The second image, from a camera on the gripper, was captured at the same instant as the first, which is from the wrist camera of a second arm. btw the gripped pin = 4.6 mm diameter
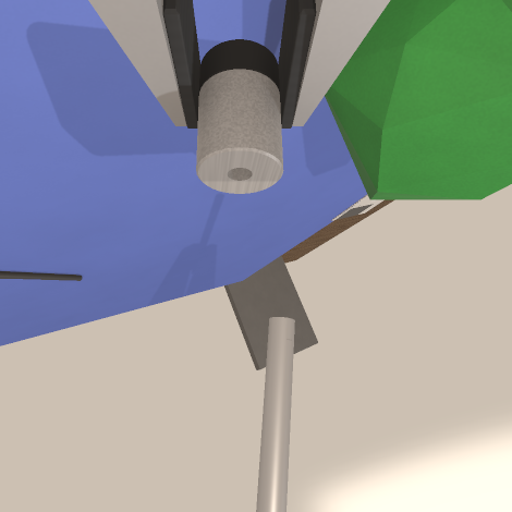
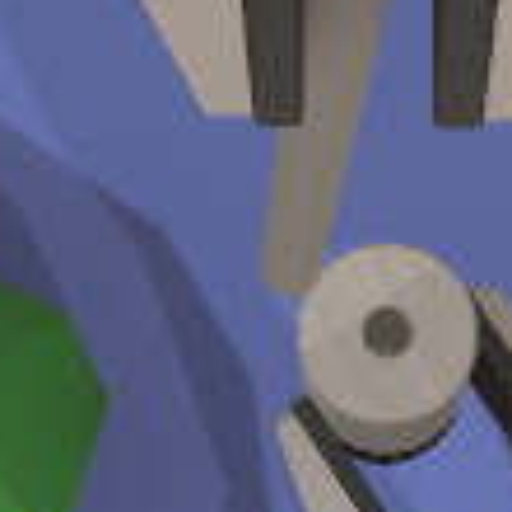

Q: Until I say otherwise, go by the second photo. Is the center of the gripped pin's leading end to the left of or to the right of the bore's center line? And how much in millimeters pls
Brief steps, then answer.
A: Leading end at (290, 266), bore at (387, 332)
Gap along the axis ≈ 27.6 mm
Pushed straight in, it lands at (302, 347)
Its miss has a component of 85.2 px left
Scale that way ≈ 10.8 px/mm
Offset = 85.2 / 10.8 = 7.9 mm
So: Left, 7.9 mm
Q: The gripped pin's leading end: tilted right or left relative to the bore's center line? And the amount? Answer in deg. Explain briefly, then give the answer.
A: Leading end at (290, 266)
30 mm back along its center line: (320, 113)
If it were straight, that would be at (269, 127)
The difference has a component of 51.1 px right
At about 17.18 px/mm, that's 51.1 / 17.18 = 3.0 mm
Its tail end leans asin(3.0 / 30) = 6° that way, so its leading end points left
So: Left, 6°
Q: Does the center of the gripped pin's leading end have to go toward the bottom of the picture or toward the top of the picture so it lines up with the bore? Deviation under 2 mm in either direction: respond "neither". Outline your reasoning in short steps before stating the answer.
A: Leading end at (290, 266), bore at (387, 332)
Gap along the axis ≈ 27.6 mm
Pushed straight in, it lands at (302, 347)
Its miss has a component of 15.3 px toward the bottom of the picture
Scale that way ≈ 10.81 px/mm
Offset = 15.3 / 10.81 = 1.4 mm
So: neither
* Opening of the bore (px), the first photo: (239, 174)
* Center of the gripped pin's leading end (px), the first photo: (282, 319)
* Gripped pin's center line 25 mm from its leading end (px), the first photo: (273, 480)
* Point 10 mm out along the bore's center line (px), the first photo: (240, 221)
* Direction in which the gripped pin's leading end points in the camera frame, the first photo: [0.10, -0.93, 0.36]
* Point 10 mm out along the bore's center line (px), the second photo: (389, 305)
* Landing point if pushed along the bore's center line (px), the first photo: (276, 182)
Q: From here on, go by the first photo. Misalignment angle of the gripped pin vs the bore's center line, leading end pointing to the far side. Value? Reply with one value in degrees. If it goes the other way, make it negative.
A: 2
